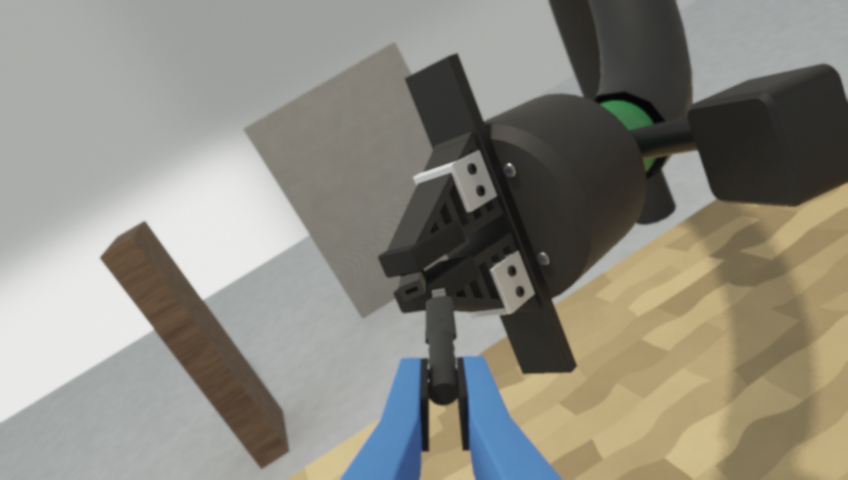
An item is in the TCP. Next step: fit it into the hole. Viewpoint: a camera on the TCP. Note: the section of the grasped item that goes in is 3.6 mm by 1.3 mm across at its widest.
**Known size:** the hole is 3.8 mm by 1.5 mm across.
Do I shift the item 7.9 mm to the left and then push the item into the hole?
No. Turn the item 12° anticlockwise, as seen from its rear end. Then make that move, and push it straight in.
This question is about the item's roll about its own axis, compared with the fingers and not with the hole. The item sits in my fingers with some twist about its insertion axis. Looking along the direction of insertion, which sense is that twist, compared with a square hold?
Counterclockwise
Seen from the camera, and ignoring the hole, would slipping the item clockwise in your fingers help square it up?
Yes
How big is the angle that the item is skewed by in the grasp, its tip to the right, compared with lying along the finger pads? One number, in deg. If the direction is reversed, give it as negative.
0
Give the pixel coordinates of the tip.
(438, 291)
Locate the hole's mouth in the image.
(411, 290)
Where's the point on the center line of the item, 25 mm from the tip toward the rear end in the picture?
(439, 316)
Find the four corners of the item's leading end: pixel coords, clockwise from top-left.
(432, 290), (444, 288), (445, 292), (433, 294)
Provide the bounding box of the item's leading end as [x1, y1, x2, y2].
[432, 288, 445, 294]
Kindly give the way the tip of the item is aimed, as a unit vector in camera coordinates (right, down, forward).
[0.02, -0.19, 0.98]
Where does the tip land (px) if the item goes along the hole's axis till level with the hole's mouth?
(438, 291)
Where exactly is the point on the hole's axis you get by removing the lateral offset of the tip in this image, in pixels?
(411, 290)
